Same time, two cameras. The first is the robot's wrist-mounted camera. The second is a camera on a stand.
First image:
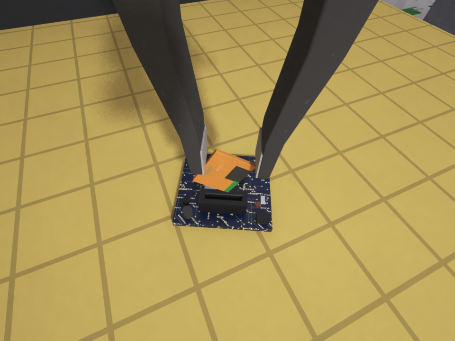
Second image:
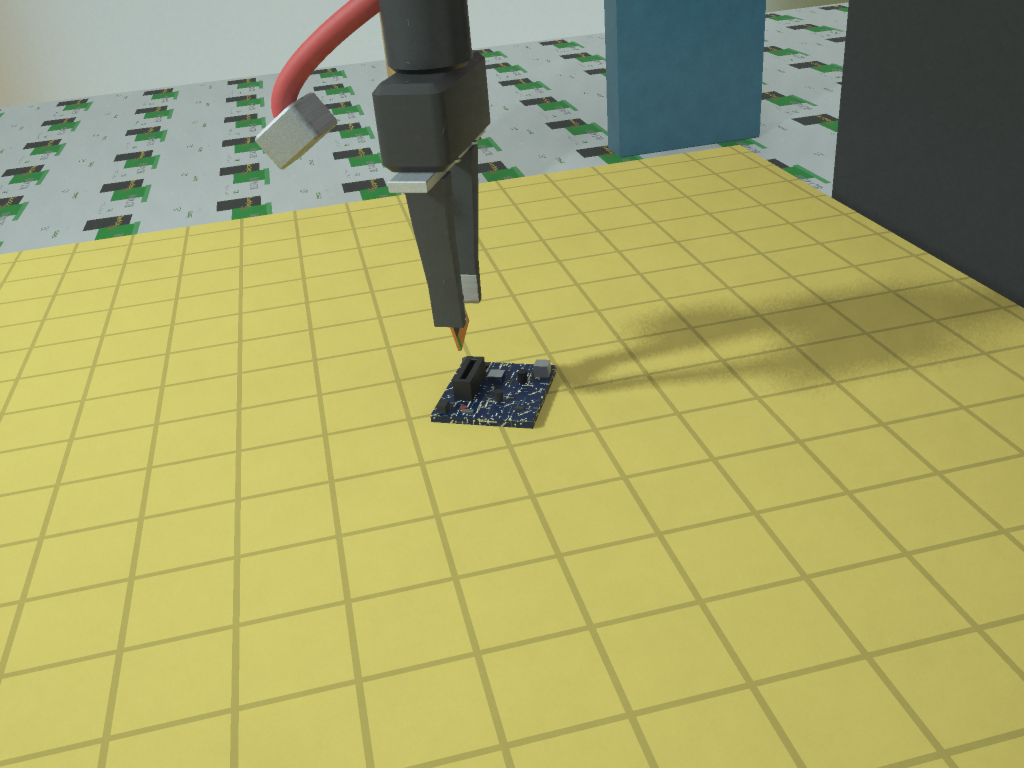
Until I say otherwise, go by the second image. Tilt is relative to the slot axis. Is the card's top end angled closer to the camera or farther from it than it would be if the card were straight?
It's angled closer to the camera.
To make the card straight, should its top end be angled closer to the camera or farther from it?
It should be angled farther from the camera.
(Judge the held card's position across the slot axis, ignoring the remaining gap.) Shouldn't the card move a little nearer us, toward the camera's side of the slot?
Yes
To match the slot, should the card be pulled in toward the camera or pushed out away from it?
Pulled in
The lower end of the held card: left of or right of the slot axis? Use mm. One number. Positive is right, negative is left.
-0.6
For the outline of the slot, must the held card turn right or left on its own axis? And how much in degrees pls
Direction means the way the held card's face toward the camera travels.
0°
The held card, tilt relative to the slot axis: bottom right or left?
right
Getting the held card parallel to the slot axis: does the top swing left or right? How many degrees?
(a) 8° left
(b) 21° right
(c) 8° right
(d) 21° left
c
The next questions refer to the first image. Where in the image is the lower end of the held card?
(210, 185)
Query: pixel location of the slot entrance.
(223, 196)
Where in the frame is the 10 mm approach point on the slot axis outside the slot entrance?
(223, 189)
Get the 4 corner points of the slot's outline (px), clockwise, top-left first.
(205, 193), (241, 195), (241, 200), (204, 198)
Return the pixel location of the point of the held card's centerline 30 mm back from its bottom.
(235, 159)
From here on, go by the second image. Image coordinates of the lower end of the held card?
(463, 335)
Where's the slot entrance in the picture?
(468, 368)
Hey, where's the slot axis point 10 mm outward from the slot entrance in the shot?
(466, 354)
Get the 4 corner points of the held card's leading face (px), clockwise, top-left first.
(466, 320), (469, 320), (461, 351), (458, 351)
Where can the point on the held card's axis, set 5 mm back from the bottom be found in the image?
(462, 331)
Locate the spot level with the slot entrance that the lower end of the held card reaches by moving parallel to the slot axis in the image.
(466, 362)
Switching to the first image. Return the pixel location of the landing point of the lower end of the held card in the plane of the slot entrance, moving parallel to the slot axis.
(211, 200)
